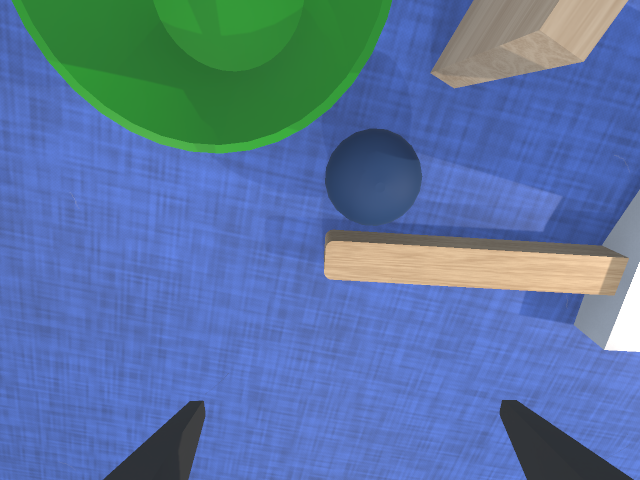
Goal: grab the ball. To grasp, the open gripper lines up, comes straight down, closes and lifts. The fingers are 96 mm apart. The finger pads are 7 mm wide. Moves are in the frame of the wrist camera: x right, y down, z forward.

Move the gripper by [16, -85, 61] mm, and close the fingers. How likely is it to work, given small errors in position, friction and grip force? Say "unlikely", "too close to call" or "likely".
likely
